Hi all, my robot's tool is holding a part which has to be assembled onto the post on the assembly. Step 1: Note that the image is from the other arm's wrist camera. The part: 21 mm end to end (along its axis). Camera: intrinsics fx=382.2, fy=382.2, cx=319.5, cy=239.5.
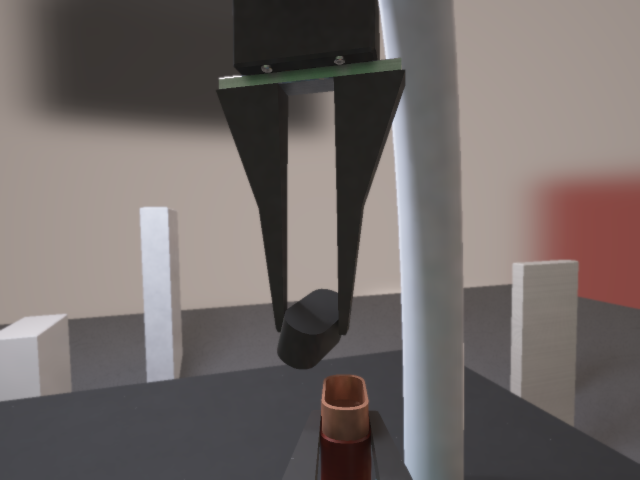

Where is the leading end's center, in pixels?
(309, 343)

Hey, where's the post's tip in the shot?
(344, 390)

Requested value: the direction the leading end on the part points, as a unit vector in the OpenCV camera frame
[-0.22, 0.88, 0.43]

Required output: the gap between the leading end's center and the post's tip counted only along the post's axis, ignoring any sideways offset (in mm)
9.2 mm

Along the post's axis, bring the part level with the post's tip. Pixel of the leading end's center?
(310, 361)

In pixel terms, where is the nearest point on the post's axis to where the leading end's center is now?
(344, 367)

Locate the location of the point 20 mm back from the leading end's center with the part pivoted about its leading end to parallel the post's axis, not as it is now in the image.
(309, 303)

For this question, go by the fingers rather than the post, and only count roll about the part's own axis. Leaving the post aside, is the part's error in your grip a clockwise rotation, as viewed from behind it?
Yes

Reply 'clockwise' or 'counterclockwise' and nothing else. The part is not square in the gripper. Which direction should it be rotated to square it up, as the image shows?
counterclockwise

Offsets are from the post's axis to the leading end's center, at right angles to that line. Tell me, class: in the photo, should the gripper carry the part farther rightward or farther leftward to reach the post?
It should carry it farther rightward.

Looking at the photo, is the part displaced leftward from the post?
Yes

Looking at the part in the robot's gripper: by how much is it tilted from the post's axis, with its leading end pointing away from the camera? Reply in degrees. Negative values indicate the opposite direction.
27

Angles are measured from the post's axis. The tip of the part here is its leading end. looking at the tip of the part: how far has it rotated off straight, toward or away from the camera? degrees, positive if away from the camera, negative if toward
+27°

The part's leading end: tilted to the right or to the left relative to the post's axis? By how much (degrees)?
Left, 13 degrees

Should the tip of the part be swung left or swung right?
It should be swung right.

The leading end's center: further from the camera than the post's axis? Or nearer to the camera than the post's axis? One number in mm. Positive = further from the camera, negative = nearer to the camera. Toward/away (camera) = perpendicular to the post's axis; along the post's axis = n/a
37.8

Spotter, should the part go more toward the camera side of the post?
Yes

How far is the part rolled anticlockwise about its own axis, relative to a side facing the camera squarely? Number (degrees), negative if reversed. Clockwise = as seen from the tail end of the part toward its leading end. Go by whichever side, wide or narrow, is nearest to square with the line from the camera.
-24

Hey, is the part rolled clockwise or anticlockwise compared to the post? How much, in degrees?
Clockwise, 27 degrees

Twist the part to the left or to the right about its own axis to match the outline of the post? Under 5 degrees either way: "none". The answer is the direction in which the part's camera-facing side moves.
Right

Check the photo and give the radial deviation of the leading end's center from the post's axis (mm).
40.8 mm
